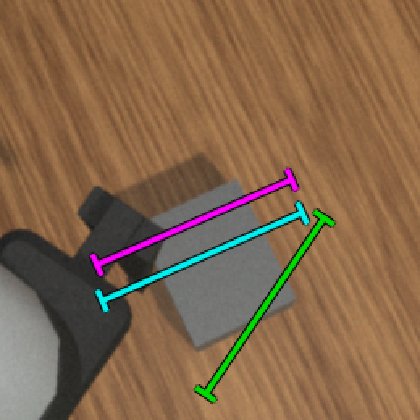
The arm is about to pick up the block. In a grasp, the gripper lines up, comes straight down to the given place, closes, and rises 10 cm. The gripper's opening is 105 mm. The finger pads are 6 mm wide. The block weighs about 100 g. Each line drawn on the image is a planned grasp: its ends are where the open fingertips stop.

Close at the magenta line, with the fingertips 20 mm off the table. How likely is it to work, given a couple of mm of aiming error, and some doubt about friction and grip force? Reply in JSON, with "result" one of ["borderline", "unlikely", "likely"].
{"result": "likely"}
